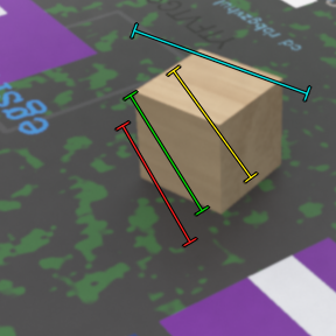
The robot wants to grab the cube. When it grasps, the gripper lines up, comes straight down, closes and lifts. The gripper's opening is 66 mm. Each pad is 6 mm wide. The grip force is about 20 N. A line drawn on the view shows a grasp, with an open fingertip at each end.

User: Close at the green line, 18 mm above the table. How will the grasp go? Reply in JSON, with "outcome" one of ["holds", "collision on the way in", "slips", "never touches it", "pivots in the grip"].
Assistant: {"outcome": "slips"}
